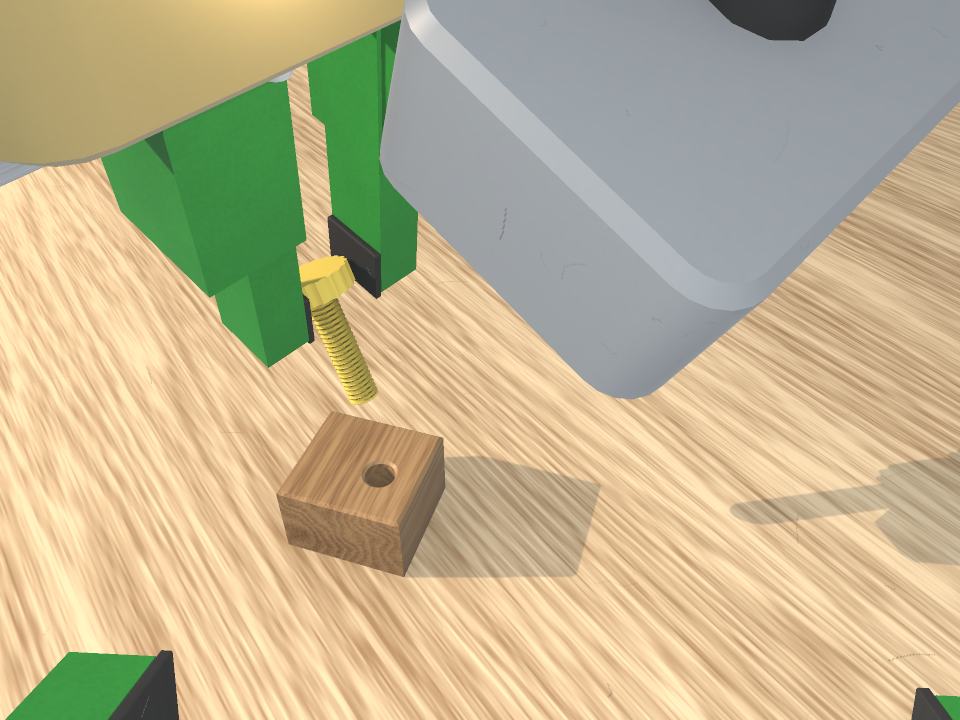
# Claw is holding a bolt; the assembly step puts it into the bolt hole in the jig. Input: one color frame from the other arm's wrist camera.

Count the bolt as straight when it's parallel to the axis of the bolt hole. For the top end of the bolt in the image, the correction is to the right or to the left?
right

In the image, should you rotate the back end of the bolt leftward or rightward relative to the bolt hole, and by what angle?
Rightward, 15°

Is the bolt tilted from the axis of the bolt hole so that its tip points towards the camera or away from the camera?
Towards

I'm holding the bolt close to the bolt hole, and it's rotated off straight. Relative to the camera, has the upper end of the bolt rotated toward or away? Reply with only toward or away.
away

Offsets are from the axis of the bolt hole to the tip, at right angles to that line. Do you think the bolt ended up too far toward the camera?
No

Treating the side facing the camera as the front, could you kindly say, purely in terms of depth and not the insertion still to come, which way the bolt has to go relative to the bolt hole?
Toward the front

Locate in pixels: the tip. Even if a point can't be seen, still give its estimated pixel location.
(364, 397)

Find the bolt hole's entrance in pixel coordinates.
(379, 473)

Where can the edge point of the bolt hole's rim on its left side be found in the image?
(364, 475)

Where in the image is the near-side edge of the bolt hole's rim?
(381, 485)

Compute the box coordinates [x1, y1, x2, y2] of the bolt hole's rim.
[364, 462, 395, 485]

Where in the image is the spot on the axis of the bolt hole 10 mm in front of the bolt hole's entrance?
(377, 449)

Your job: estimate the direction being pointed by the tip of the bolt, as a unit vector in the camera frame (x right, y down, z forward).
[0.31, 0.85, 0.43]

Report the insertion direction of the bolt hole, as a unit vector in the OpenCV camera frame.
[0.00, 0.76, 0.65]

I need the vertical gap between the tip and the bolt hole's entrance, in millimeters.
27.4 mm

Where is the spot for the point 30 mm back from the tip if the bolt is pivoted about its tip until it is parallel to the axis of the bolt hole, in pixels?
(352, 303)

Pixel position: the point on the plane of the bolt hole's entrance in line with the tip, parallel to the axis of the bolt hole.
(373, 467)

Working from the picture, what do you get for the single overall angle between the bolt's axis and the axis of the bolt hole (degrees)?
23°
